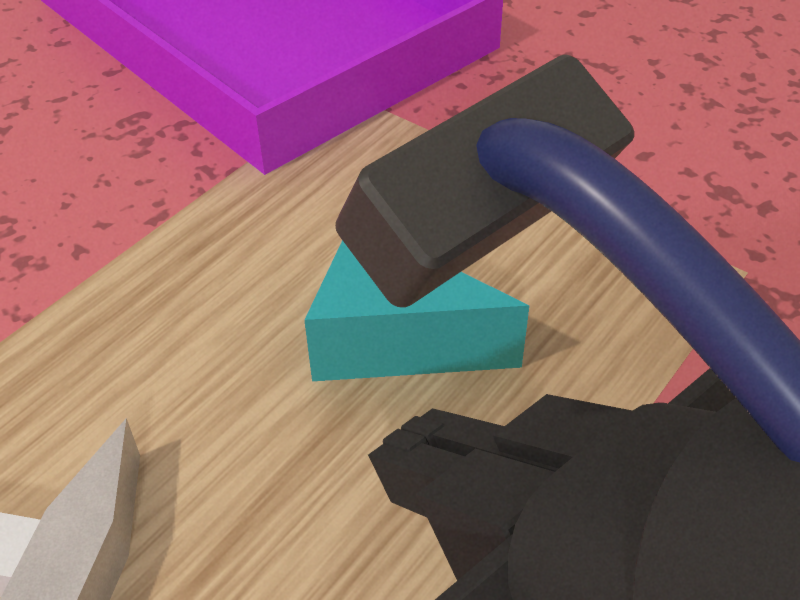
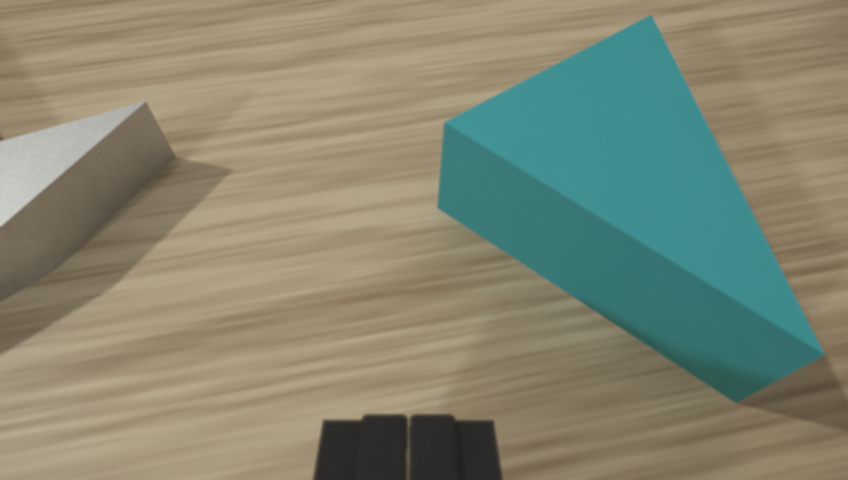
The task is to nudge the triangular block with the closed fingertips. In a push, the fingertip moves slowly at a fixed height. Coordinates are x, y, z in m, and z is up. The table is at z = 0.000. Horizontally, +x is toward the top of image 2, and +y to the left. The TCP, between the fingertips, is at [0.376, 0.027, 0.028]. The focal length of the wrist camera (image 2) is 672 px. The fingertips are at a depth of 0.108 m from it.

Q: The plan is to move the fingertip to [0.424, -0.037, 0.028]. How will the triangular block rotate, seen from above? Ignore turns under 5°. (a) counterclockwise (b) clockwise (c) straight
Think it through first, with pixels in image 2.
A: The push goes from [408, 461] to [742, 206].
In image 2, it goes mostly right.
The center of mass is at [607, 193]. Projected to the push's height, it's at [622, 164].
The push's line passes below the center of mass.
Pushing right, below the center of mass, turns it counterclockwise.
Answer: a

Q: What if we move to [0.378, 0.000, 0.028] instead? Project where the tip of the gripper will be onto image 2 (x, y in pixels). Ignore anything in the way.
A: [577, 447]

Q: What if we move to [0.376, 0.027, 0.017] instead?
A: [409, 471]

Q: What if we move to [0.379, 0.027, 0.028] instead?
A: [408, 442]

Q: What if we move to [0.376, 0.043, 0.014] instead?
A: [317, 473]
